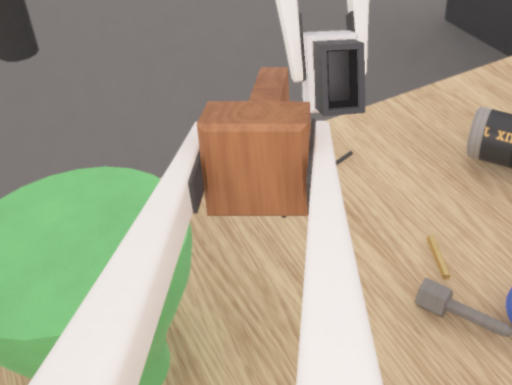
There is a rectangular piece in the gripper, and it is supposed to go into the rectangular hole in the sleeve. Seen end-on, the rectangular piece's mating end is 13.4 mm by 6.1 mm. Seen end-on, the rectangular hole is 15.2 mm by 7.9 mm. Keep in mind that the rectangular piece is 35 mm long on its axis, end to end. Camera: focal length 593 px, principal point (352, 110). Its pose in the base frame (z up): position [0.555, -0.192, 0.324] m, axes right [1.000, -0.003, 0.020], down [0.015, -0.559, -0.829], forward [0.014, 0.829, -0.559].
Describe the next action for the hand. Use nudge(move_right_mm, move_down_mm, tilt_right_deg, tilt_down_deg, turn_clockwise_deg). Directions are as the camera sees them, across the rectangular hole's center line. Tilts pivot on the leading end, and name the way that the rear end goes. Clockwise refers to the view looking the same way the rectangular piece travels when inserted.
nudge(20.4, 0.2, 13, -12, 0)
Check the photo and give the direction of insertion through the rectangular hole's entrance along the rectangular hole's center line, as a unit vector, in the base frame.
[-0.24, 0.90, -0.36]
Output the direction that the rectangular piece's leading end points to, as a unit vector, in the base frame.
[-0.01, 0.99, -0.16]
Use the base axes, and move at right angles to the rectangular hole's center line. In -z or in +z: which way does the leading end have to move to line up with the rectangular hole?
-z
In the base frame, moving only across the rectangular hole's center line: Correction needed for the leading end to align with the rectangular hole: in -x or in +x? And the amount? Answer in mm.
+x, 19.8 mm
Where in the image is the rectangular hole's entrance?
(343, 79)
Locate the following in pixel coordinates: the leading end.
(275, 94)
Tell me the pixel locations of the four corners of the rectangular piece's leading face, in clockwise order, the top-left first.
(260, 67), (287, 67), (290, 121), (264, 121)
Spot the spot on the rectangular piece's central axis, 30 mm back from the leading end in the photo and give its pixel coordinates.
(258, 159)
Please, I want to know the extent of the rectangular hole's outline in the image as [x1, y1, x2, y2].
[328, 50, 358, 108]
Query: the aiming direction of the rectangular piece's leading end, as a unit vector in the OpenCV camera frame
[-0.01, -0.42, 0.91]
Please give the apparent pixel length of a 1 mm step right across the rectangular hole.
3.7
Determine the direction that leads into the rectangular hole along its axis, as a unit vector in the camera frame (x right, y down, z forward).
[-0.25, -0.20, 0.95]
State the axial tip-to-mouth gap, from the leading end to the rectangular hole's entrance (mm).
18.2 mm
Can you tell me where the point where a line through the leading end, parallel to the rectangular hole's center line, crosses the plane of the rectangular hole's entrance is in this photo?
(266, 82)
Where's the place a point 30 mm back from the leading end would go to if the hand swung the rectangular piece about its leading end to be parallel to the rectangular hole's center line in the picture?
(297, 124)
